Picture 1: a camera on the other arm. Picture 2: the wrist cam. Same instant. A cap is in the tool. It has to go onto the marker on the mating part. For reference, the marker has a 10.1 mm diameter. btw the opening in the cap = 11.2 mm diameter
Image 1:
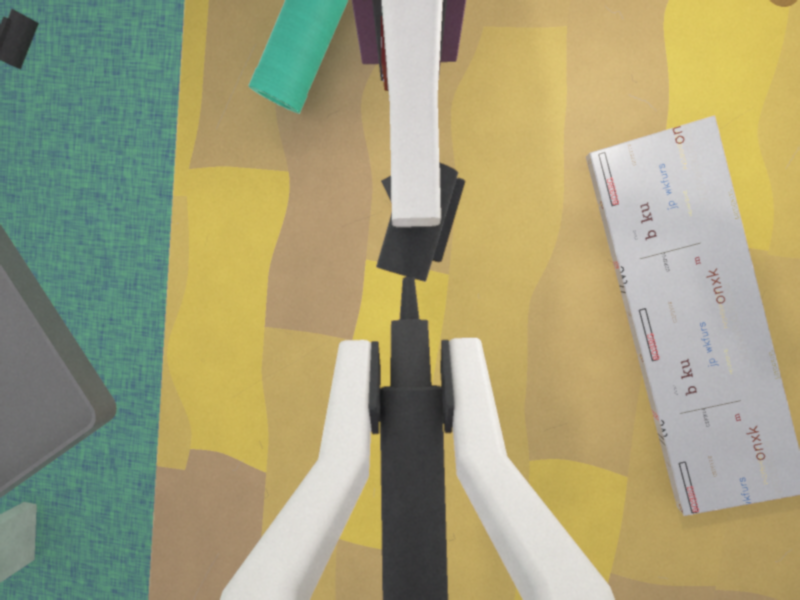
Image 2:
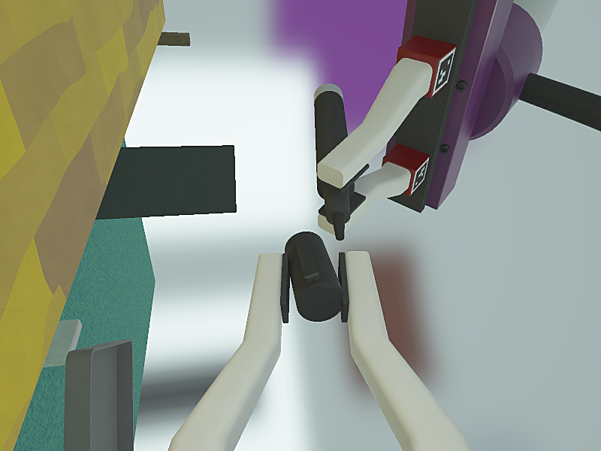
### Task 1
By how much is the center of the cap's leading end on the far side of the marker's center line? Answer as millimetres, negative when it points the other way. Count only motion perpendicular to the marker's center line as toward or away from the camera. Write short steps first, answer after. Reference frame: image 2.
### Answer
Image 2: leading end at (304, 248), marker at (340, 237)
Image 1: leading end at (400, 274), marker at (408, 277)
Let g be the gap along the axis, d the offset away from image 2's camera, and s the offset to the right in image 2
s ≈ -12.8 mm
In image 2 it looks 2.8 mm out along the axis: 0.74 g + 0.67 d + 0.04 s = 2.8
In image 1 it looks -2.1 mm across the axis (right is positive): -1.0 d + 0.03 s = -2.1
Solving: g = 2.9 mm, d = 1.7 mm
Final answer: +1.7

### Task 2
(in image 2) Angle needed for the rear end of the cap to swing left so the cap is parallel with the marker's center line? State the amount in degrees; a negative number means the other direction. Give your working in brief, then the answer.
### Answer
Leading end at (304, 248)
30 mm back along its center line: (320, 302)
If it were straight, that would be at (304, 324)
The difference has a component of 17.8 px right
At about 3.38 px/mm, that's 17.8 / 3.38 = 5.3 mm
Its rear end leans asin(5.3 / 30) = 10° that way, so its leading end points left
Final answer: +10

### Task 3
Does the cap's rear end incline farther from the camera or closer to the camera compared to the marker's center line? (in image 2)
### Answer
Closer
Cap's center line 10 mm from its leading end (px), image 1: (411, 239)
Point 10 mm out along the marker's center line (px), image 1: (407, 238)
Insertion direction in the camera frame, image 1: [0.02, 0.99, -0.11]
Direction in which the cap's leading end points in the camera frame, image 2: [-0.15, -0.46, 0.87]
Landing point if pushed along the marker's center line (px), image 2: (304, 242)
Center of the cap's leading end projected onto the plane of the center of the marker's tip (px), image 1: (401, 285)

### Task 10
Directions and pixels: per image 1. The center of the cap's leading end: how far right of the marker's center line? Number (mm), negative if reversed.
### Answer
-2.0

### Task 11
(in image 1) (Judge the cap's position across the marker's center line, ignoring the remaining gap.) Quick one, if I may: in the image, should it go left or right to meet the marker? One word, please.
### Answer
right

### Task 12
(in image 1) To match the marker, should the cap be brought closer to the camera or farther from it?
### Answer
Closer

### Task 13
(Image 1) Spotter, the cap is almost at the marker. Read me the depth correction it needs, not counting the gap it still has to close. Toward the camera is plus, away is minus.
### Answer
+12.7 mm
